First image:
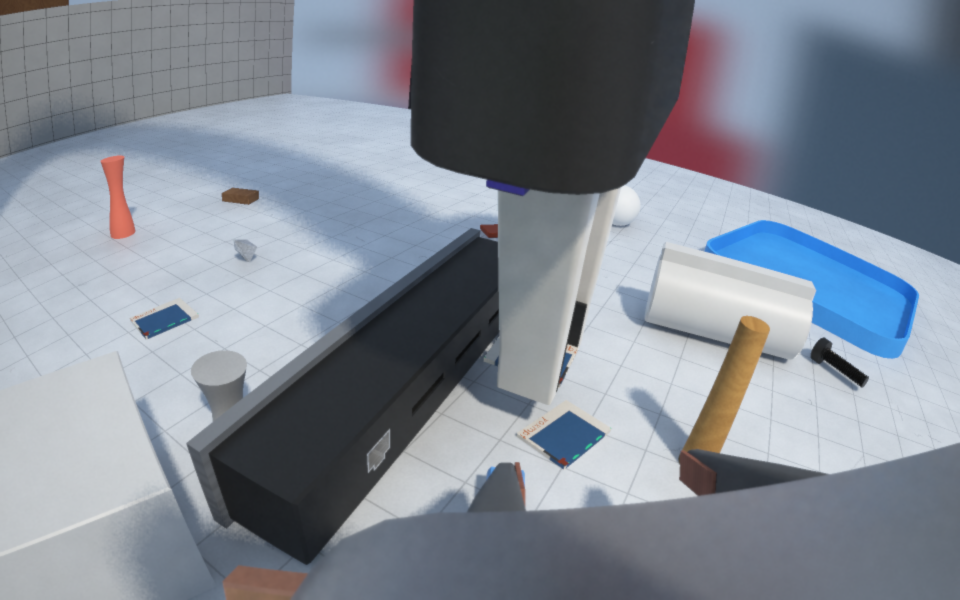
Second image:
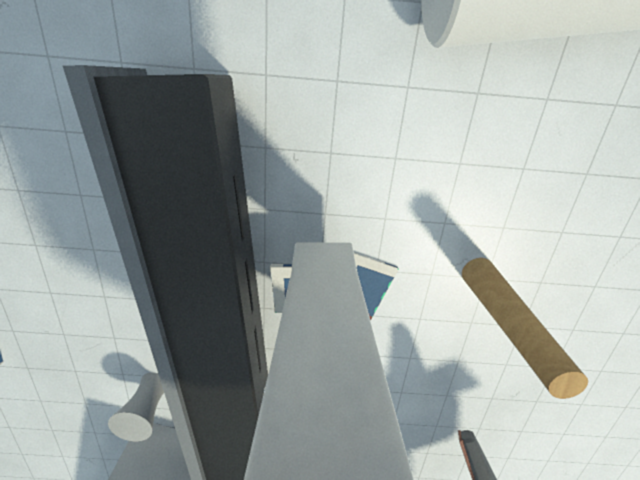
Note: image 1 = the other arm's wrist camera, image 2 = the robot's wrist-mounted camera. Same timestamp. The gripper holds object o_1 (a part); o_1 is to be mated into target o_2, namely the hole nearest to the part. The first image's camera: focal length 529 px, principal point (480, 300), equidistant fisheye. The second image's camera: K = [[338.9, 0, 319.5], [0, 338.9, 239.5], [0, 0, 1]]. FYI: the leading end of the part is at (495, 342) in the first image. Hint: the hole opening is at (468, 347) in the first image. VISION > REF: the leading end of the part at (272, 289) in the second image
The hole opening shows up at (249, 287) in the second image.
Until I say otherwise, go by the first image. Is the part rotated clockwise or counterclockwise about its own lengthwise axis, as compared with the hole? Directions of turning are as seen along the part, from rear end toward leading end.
Counterclockwise
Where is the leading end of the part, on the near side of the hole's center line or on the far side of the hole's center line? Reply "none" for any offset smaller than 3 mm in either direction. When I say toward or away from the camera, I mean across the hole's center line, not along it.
none
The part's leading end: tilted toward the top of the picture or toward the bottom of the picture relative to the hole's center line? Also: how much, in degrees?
Up, 1°
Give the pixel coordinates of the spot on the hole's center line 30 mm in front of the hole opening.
(536, 368)
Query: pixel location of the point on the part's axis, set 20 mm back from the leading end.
(541, 357)
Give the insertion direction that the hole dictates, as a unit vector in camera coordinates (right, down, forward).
[-0.91, -0.27, 0.30]
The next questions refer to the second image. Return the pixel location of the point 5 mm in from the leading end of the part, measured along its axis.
(285, 289)
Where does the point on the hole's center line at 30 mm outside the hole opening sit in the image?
(320, 286)
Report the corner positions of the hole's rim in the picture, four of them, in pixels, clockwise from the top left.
(246, 259), (253, 309), (251, 313), (245, 263)
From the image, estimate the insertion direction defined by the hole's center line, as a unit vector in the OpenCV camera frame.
[-1.00, 0.02, 0.02]
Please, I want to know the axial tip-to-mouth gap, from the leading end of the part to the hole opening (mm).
11 mm
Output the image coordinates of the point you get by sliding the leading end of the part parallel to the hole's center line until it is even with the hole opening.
(246, 290)
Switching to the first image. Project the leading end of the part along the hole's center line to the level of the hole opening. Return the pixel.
(471, 334)
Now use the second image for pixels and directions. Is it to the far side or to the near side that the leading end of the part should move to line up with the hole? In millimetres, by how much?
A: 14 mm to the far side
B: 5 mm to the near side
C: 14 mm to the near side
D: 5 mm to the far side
D
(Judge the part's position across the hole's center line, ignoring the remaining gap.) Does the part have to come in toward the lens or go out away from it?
out
